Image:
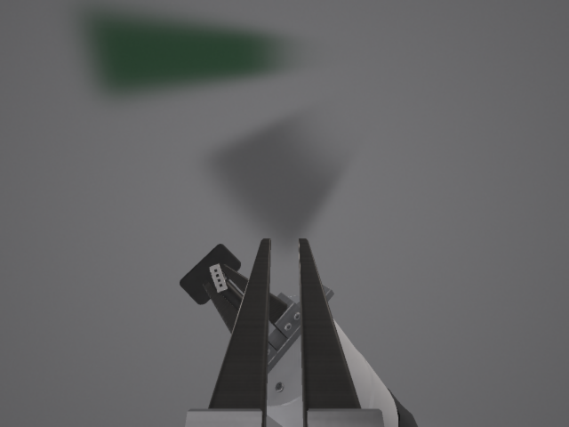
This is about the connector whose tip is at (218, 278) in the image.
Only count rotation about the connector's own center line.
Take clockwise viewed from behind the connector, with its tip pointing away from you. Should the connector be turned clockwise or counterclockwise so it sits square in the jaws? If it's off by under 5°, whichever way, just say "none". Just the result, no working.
Clockwise

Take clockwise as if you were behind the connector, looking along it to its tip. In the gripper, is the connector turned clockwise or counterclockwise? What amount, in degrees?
Counterclockwise, 24°

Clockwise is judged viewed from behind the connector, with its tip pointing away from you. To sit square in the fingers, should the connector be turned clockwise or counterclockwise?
Clockwise
